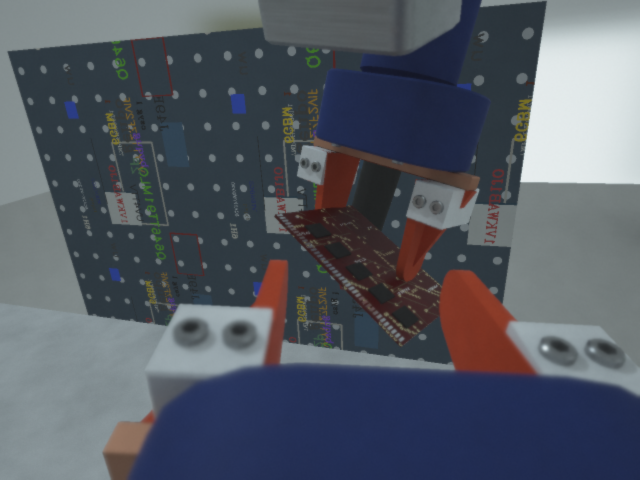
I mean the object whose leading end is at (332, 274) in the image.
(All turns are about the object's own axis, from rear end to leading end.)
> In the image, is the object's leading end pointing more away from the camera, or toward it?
toward
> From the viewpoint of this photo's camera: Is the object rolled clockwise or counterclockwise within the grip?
clockwise
